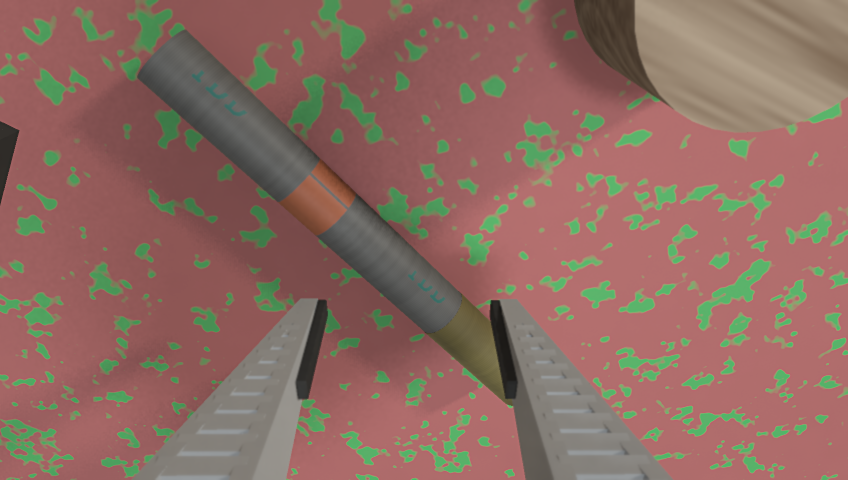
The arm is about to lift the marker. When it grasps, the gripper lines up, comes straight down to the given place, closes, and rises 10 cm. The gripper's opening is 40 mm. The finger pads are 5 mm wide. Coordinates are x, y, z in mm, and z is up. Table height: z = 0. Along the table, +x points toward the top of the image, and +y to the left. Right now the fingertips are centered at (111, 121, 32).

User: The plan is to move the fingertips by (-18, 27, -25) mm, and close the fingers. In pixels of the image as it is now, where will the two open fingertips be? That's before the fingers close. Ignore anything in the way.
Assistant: (254, 307) and (386, 307)

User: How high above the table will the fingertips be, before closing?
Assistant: 7 mm

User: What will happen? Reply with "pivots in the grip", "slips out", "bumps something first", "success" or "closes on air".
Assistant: bumps something first
